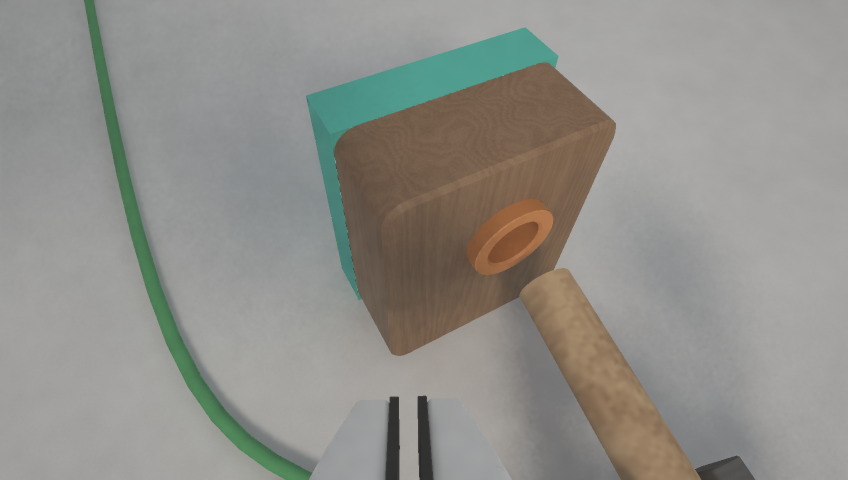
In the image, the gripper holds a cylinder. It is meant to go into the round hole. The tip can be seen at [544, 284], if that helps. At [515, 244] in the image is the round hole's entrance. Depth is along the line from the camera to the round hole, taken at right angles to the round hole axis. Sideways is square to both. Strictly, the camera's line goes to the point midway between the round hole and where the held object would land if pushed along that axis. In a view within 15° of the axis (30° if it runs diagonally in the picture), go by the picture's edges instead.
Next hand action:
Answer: Tilt the cylinder's rear end 7° right, pivoting on its tip. Move the cylinder 12.8 mm to the near side. Then push it straight in.
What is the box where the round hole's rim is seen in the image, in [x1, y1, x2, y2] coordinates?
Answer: [489, 223, 540, 264]
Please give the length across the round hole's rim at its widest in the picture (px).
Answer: 61
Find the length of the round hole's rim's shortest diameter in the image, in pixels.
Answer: 24
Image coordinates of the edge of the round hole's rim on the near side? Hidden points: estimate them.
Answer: [507, 234]
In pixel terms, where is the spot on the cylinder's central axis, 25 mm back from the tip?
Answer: [582, 348]
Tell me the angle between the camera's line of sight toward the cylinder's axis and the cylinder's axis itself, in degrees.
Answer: 71
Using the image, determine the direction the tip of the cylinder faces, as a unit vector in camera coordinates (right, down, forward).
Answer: [-0.37, -0.79, 0.49]
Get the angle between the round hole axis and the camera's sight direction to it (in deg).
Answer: 67
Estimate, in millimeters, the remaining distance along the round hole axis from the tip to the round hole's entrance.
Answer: 12.9 mm
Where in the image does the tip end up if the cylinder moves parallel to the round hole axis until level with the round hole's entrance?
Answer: [522, 256]
